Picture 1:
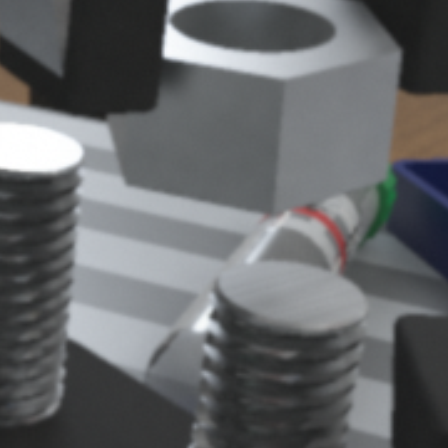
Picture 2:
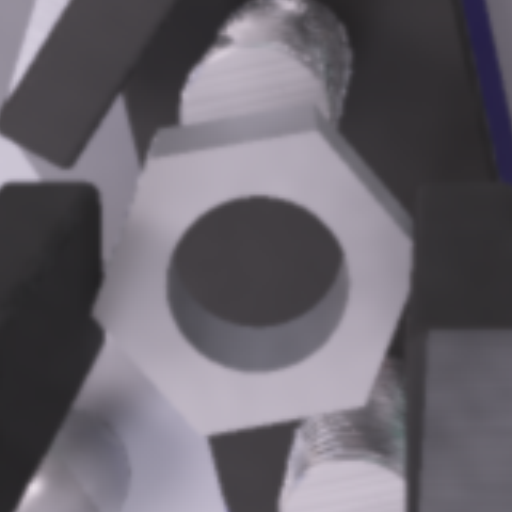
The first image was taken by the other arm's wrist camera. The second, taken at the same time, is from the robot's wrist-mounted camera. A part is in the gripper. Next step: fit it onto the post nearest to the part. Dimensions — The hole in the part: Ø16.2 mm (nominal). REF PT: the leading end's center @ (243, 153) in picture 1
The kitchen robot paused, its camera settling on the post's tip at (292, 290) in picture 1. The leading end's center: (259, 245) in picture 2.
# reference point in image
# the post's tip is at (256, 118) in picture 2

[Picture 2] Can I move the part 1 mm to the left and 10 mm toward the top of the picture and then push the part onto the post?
Not yet. Swing the part's back end 5° to the left, pivoting on its leading end. Then make that move, and guide it straight on.
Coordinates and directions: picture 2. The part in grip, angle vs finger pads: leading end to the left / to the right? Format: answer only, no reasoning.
Left
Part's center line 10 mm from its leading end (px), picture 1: (250, 59)
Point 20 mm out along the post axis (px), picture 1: (322, 96)
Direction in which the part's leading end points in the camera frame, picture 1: [-0.07, 0.91, 0.42]
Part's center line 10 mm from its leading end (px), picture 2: (258, 273)
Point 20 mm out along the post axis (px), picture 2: (234, 167)
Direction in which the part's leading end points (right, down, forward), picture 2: [-0.10, -0.15, 0.98]
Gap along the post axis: 11 mm
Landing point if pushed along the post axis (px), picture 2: (269, 215)
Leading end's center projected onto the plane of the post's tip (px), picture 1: (229, 252)
